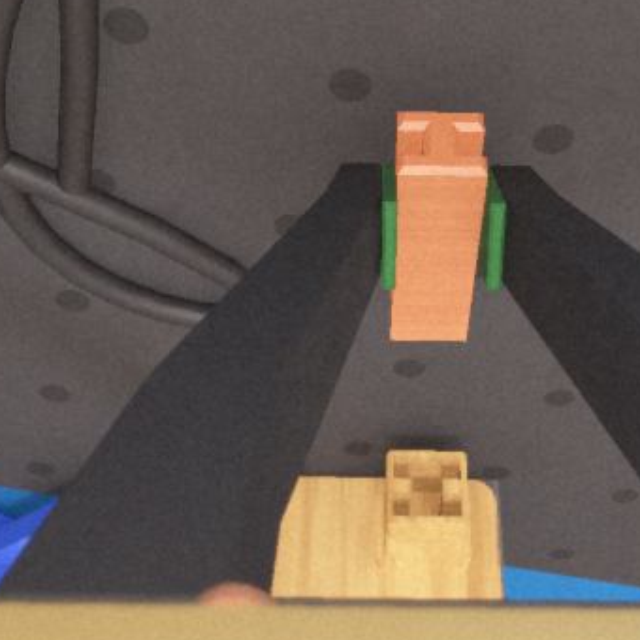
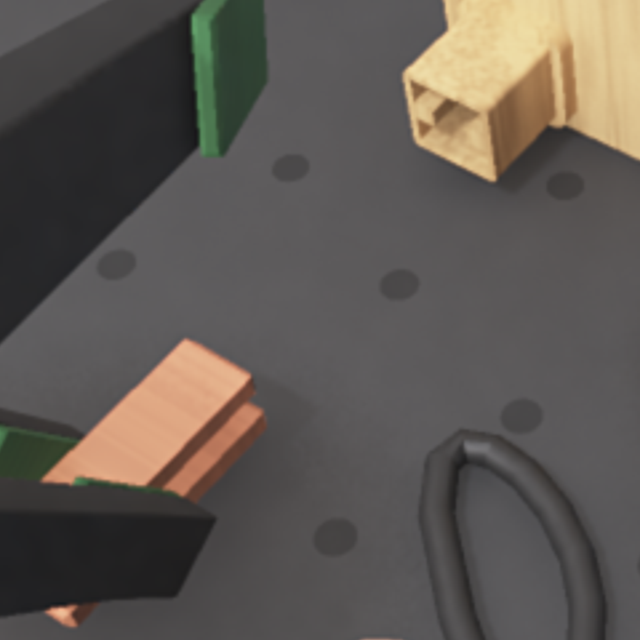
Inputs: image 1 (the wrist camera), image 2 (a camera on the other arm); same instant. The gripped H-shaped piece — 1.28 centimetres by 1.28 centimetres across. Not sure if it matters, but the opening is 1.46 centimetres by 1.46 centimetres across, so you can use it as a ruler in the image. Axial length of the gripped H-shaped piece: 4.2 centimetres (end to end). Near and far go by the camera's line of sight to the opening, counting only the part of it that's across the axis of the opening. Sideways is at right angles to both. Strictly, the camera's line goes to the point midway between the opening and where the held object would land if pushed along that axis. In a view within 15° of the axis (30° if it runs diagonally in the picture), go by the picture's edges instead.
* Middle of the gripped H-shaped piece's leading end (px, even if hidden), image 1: (427, 314)
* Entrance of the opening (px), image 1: (427, 485)
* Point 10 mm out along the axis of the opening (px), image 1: (429, 462)
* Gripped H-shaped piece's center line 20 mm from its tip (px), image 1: (433, 237)
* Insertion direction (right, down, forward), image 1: [-0.02, 0.58, 0.81]
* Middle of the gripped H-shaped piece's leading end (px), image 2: (230, 380)
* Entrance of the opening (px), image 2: (449, 127)
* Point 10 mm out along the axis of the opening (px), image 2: (412, 164)
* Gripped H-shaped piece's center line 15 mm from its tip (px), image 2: (161, 450)
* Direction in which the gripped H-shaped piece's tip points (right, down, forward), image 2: [0.56, -0.65, 0.52]
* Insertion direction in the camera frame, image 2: [0.56, -0.65, 0.52]
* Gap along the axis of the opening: 57.7 mm
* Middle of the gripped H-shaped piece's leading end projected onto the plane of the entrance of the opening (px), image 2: (465, 142)
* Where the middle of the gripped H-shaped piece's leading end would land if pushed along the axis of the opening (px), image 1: (413, 477)
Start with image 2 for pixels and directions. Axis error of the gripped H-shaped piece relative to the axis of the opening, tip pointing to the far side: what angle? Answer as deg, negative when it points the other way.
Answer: 0
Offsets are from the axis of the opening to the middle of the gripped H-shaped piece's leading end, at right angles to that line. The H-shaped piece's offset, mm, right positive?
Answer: 3.5 mm
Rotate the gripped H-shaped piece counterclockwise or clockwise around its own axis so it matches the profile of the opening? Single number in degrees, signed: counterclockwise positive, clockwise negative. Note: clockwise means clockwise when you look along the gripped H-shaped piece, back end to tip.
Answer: 0
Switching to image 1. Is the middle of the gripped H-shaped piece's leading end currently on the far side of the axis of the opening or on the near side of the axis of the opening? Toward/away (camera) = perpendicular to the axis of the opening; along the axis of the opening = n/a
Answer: Far side
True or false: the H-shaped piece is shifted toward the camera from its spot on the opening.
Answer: False
